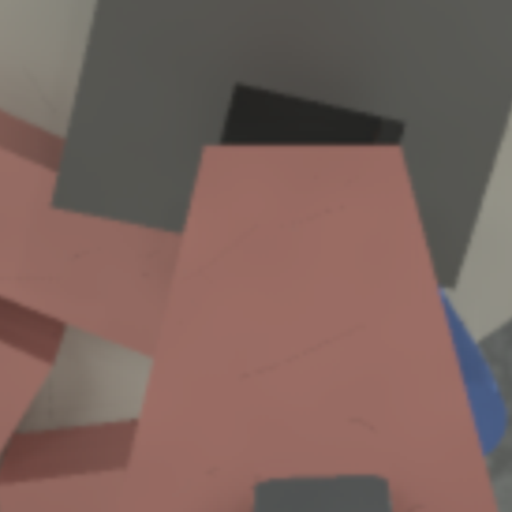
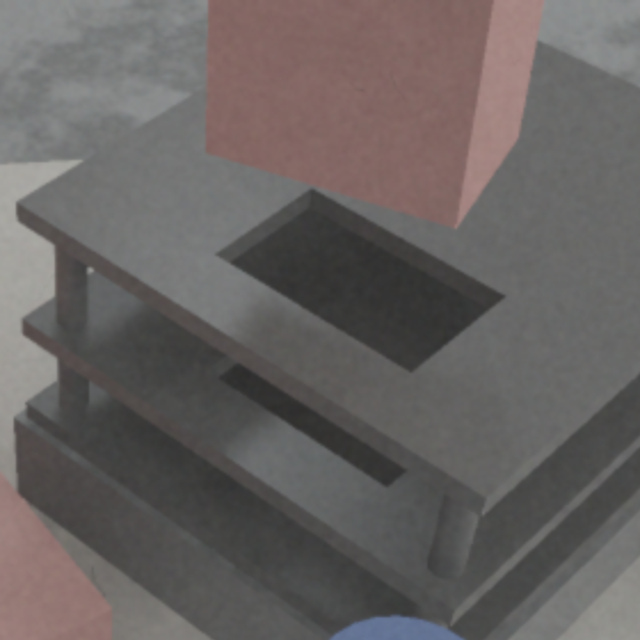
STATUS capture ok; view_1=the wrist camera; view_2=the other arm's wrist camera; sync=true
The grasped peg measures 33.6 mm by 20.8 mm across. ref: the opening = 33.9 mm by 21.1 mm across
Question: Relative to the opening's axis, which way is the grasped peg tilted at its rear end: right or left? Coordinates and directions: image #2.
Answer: left
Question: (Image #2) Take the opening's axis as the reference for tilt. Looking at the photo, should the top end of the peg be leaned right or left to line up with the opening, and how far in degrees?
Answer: Right, 2°
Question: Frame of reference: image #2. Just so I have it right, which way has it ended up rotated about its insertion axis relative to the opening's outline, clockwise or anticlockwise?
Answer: Anticlockwise
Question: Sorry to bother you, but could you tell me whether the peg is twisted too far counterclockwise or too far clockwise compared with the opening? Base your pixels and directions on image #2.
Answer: Counterclockwise
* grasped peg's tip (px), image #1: (302, 201)
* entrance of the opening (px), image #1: (307, 153)
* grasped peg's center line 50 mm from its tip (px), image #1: (304, 355)
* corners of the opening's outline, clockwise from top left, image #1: (235, 82), (406, 122), (377, 220), (208, 184)
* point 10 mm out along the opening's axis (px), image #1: (310, 172)
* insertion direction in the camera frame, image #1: [-0.12, -0.24, 0.96]
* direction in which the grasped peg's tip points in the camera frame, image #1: [-0.08, -0.25, 0.97]
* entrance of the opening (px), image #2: (358, 275)
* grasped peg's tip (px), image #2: (361, 145)
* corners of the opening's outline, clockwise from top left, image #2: (214, 254), (311, 187), (506, 296), (411, 373)
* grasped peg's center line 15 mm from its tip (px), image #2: (372, 37)
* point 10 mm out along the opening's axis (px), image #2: (368, 215)
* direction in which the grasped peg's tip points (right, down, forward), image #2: [0.03, 0.65, 0.76]
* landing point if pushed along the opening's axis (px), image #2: (341, 275)
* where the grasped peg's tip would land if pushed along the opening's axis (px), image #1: (297, 159)
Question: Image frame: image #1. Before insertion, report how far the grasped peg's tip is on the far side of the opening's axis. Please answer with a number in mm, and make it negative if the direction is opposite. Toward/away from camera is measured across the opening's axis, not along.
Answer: +0.9
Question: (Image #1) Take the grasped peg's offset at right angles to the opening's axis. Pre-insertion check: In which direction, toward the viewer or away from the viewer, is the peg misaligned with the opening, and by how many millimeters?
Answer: Away from the viewer, 0.9 mm
